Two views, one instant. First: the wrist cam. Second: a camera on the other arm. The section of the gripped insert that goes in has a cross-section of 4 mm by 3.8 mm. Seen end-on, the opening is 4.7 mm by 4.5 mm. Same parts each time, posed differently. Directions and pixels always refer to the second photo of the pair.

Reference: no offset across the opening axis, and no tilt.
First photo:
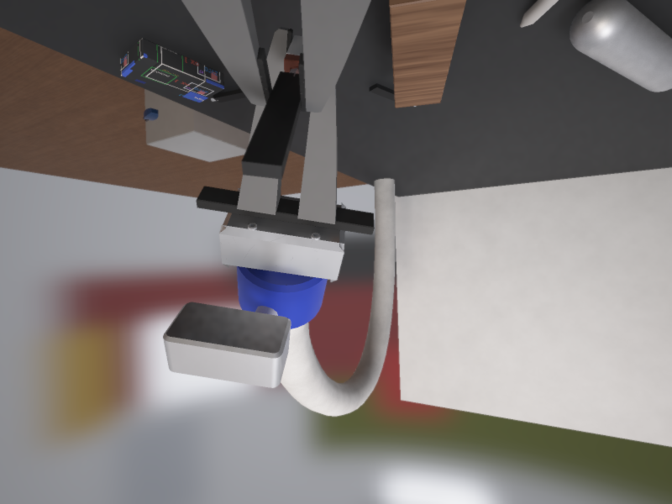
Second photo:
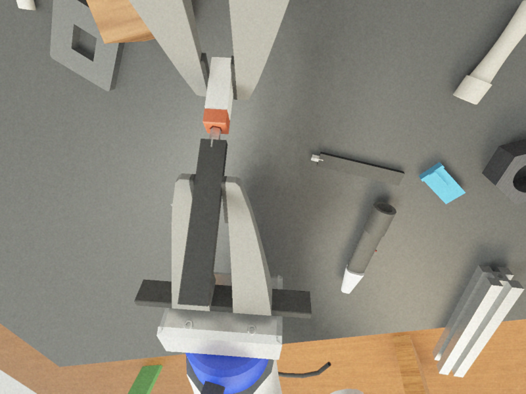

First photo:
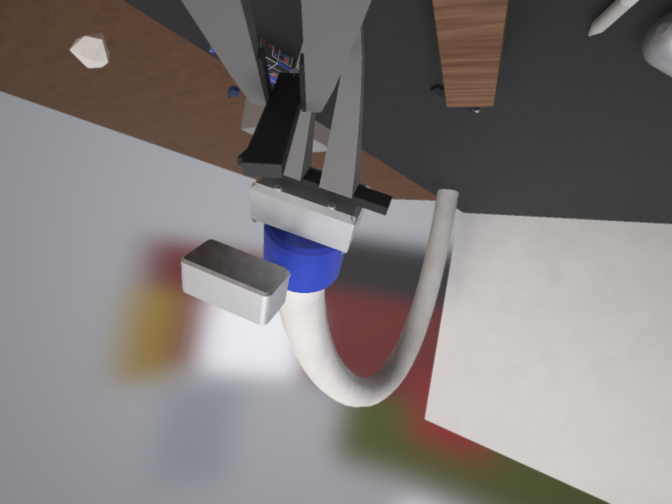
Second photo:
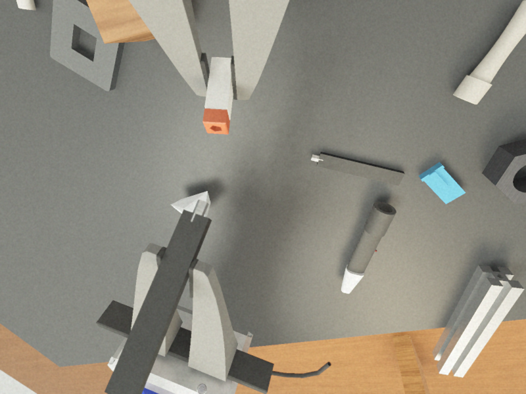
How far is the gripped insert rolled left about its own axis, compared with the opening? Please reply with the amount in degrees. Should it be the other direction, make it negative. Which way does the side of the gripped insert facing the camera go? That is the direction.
+3.9
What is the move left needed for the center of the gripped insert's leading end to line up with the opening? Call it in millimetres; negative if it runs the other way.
-1.1
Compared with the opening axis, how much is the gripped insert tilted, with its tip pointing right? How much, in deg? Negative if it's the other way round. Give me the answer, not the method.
+14.9

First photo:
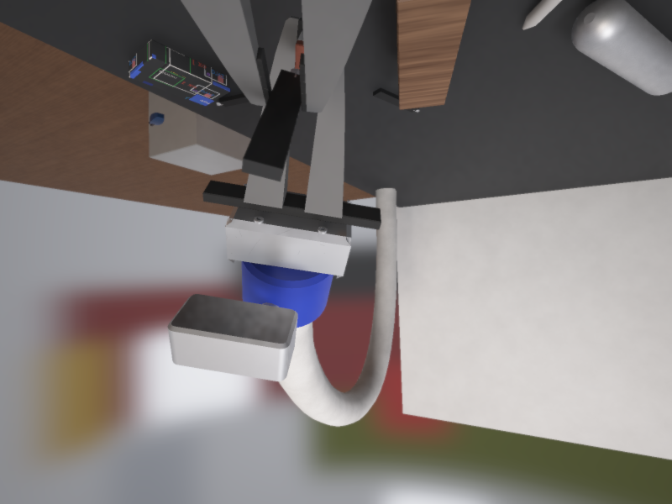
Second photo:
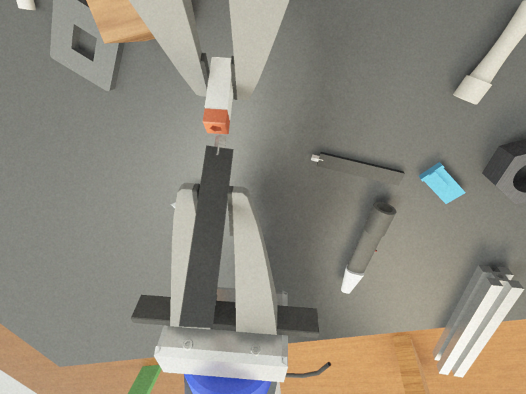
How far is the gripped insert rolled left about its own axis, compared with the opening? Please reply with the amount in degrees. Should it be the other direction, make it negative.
-9.9
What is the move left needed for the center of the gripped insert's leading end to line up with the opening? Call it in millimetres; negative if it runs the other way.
+2.3
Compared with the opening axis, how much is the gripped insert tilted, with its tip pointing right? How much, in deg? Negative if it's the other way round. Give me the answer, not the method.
+0.8

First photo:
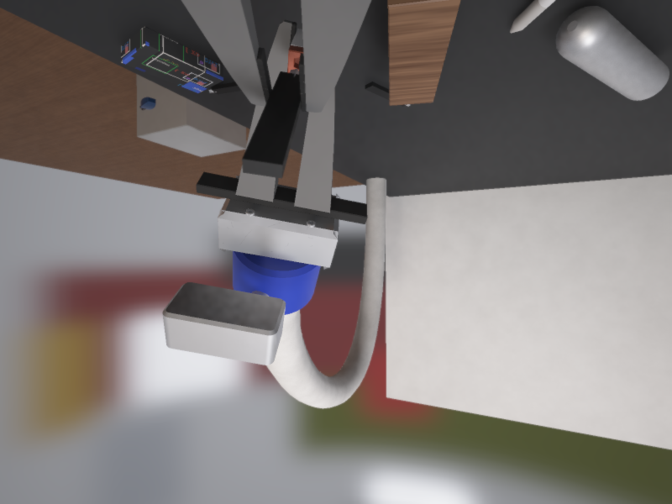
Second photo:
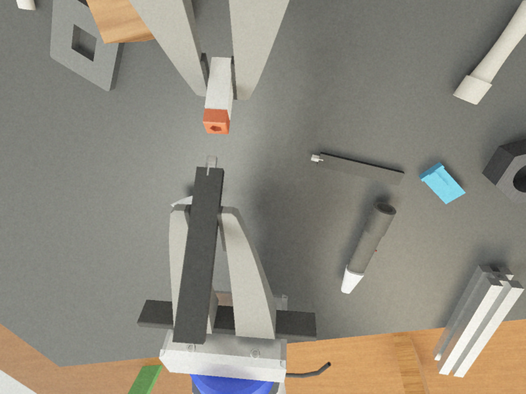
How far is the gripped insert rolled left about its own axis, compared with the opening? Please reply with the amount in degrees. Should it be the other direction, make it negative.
0.0
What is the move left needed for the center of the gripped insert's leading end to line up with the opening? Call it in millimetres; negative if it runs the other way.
-0.1
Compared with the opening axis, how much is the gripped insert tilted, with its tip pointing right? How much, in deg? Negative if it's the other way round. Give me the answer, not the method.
0.0
